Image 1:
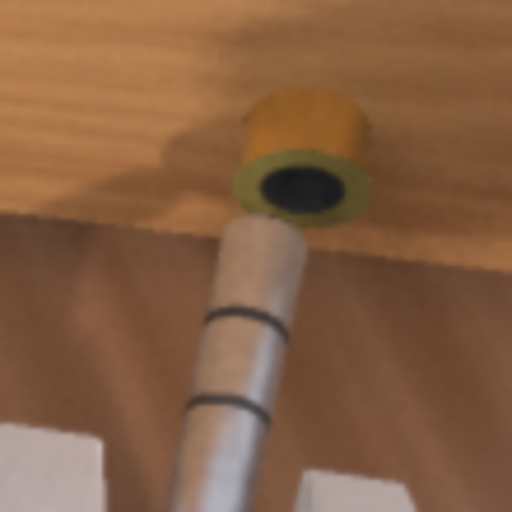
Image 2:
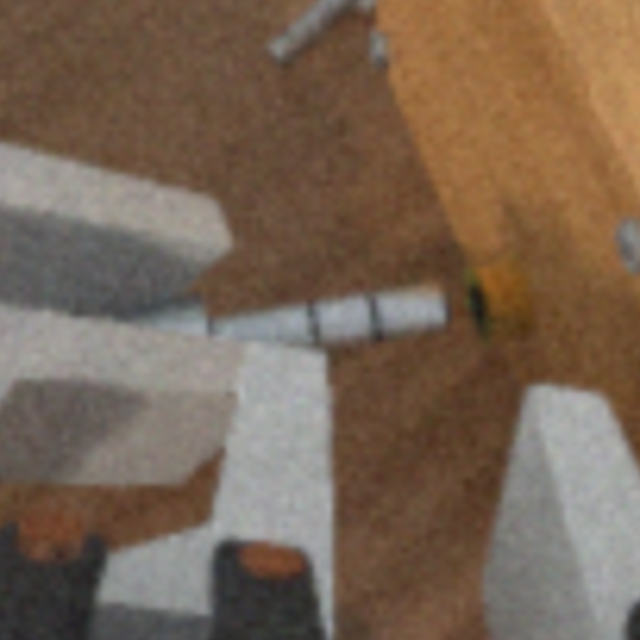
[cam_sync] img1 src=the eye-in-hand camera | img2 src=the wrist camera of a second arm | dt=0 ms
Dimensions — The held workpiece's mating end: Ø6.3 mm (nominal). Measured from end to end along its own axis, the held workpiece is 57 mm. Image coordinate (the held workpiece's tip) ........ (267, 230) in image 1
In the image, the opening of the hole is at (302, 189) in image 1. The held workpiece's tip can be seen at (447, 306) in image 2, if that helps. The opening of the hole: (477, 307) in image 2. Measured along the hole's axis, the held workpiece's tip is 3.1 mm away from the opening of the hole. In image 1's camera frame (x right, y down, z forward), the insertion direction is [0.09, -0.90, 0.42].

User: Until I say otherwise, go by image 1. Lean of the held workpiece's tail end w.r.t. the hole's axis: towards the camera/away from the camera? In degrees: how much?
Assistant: 2 degrees towards
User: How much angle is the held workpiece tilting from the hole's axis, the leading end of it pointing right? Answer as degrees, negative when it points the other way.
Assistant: +6
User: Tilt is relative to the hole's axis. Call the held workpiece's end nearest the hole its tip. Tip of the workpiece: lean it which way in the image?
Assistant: Left
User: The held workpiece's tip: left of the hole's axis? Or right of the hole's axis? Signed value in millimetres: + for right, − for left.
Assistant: -2
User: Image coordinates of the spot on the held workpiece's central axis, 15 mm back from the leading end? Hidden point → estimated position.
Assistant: (232, 398)
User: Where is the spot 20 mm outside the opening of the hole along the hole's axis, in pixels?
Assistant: (286, 421)
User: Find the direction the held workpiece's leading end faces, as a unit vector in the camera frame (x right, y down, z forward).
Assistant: [0.20, -0.88, 0.43]
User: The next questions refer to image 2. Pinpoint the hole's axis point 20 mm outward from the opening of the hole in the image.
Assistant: (322, 349)
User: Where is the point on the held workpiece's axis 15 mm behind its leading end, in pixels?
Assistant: (328, 325)
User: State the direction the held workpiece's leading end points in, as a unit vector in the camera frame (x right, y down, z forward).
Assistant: [0.98, -0.17, 0.10]
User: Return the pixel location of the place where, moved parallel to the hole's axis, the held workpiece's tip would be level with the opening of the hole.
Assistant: (470, 299)
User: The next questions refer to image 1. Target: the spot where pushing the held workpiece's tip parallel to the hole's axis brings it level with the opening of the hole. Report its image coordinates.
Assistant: (269, 196)
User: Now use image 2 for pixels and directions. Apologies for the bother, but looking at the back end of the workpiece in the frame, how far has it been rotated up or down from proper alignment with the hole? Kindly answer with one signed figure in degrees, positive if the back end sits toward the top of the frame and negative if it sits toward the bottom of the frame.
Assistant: +6°
